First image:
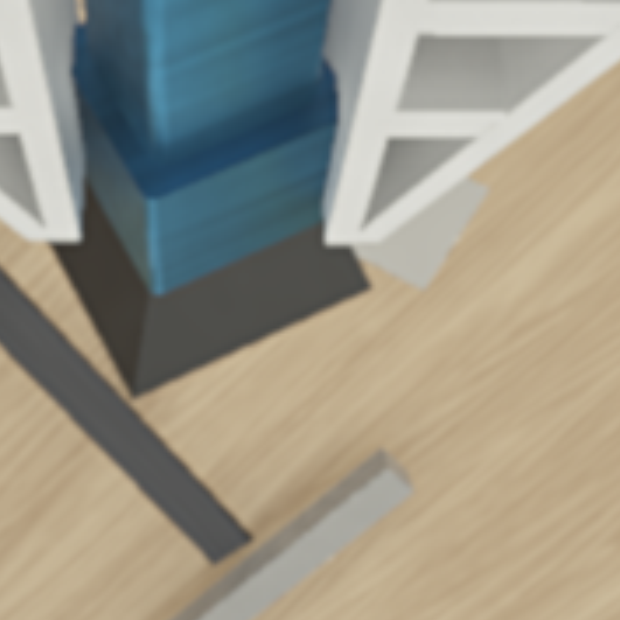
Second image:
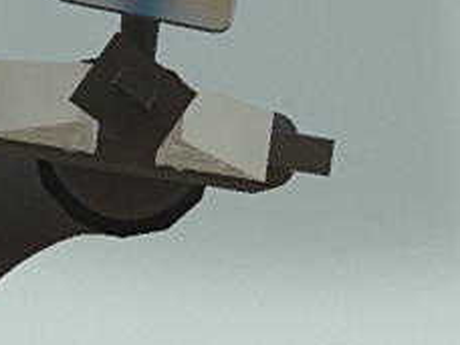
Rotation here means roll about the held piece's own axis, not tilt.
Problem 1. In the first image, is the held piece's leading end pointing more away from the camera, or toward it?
away

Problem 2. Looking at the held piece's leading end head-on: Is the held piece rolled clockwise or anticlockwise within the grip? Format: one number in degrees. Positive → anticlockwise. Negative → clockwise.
-27.7
